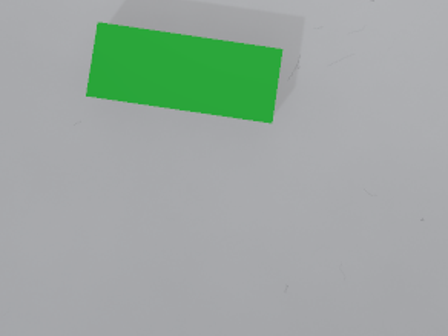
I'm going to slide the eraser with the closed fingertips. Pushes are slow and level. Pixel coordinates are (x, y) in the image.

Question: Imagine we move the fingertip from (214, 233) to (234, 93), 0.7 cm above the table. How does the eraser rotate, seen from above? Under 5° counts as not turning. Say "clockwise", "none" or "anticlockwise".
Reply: anticlockwise

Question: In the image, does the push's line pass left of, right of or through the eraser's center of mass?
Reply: Right of it

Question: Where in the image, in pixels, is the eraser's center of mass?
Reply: (186, 73)

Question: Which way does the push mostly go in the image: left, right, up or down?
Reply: up
